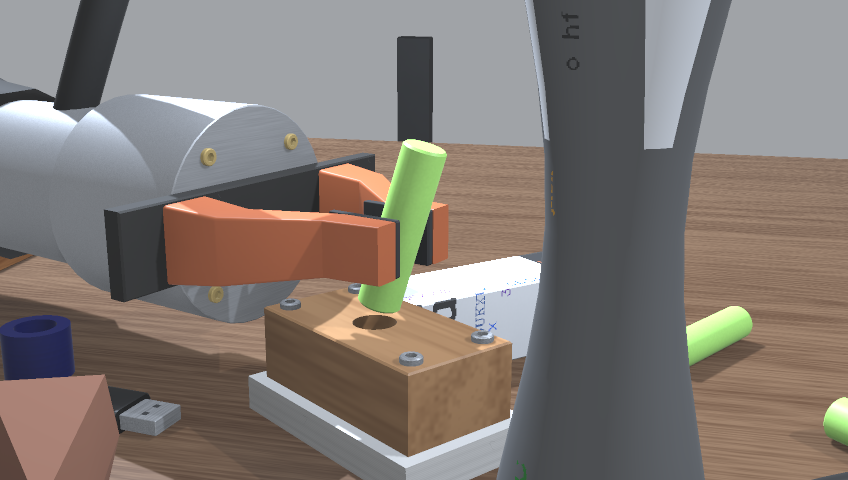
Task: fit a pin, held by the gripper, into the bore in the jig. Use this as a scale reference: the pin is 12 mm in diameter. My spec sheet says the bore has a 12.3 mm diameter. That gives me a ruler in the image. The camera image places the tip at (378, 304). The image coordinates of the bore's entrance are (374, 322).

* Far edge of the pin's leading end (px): (378, 297)
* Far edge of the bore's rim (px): (374, 314)
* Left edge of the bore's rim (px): (352, 322)
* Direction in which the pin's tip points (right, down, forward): [-0.28, 0.91, 0.30]
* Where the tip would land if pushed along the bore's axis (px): (378, 323)
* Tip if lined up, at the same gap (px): (374, 303)

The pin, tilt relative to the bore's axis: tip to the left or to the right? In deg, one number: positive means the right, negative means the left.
-16

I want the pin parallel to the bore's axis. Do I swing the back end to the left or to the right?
Left

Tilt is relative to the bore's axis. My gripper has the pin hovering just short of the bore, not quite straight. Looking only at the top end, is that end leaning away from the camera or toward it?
Toward the camera.

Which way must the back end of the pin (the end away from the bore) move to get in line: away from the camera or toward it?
Away from the camera
